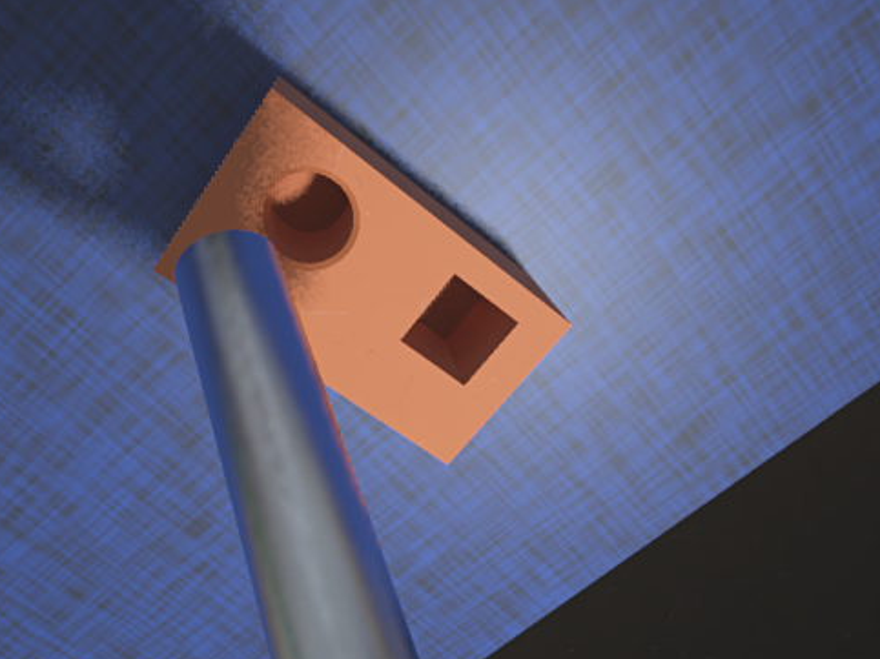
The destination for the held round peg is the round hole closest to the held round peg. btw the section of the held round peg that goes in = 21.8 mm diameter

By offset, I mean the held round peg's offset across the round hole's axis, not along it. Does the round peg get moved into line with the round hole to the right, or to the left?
right
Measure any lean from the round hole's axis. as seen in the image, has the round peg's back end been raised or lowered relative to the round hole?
it's been lowered.
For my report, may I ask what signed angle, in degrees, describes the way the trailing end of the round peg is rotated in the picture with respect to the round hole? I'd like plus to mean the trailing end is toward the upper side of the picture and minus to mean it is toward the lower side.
-30°
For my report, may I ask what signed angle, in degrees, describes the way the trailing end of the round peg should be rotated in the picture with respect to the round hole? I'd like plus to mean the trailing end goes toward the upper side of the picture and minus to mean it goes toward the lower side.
+30°
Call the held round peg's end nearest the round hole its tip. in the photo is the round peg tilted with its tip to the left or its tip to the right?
left
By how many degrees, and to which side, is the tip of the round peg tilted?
14° to the left
